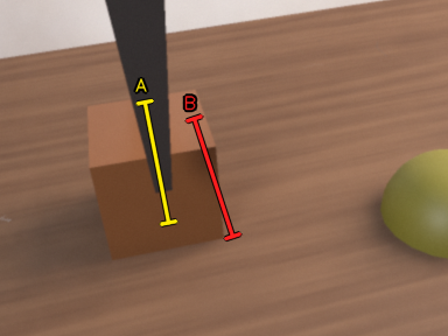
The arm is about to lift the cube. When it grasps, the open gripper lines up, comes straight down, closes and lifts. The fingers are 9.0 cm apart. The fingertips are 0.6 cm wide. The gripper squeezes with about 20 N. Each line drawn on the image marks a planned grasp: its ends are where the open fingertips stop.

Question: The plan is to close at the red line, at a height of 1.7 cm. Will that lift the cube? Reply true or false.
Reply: true
